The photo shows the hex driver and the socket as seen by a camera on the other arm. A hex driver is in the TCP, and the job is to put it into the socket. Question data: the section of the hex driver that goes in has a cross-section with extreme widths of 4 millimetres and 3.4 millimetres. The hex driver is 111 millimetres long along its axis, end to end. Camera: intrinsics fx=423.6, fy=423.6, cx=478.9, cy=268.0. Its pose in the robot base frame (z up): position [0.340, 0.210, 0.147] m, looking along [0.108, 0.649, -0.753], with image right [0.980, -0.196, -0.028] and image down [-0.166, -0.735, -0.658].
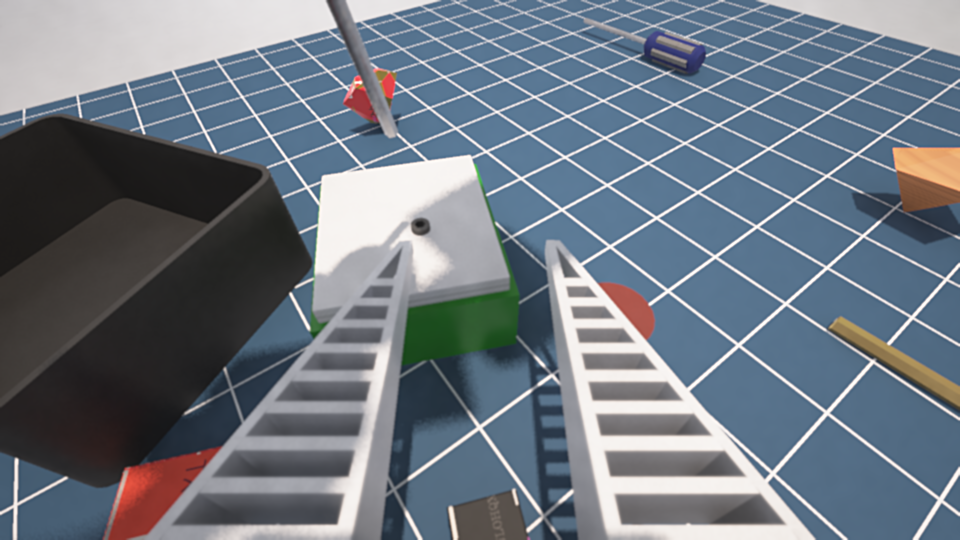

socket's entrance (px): (420, 224)
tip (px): (391, 133)
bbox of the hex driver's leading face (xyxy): [385, 128, 397, 138]
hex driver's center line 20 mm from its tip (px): (370, 83)
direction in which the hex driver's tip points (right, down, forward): [0.07, 0.33, 0.94]
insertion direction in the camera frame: [0.03, 0.66, 0.75]
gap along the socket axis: 38.2 mm
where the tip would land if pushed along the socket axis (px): (410, 226)
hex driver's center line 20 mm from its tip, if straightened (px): (377, 64)
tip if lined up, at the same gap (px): (403, 130)
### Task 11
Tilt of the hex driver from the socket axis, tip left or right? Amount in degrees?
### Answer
7 degrees right
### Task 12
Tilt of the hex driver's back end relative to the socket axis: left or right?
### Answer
left
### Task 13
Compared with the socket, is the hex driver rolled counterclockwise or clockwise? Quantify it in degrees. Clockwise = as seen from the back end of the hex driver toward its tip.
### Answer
Hard to tell from this view: probably between 9 degrees clockwise and 23 degrees counterclockwise. A closer look or another angle would help.
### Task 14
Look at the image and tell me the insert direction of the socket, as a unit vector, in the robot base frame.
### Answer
[0.00, 0.00, -1.00]
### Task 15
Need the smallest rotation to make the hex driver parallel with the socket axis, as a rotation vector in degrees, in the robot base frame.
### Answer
[-21, 7, 0]
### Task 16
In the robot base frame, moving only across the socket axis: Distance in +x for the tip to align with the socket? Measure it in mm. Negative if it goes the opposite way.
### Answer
3.4
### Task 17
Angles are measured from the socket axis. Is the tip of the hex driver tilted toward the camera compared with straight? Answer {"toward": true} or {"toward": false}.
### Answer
{"toward": false}
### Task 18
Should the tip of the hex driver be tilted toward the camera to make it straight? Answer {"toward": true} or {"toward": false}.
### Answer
{"toward": true}
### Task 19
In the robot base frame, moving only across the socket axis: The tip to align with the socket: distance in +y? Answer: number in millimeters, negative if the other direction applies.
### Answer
0.7
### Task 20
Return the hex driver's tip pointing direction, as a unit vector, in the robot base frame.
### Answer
[0.12, 0.35, -0.93]
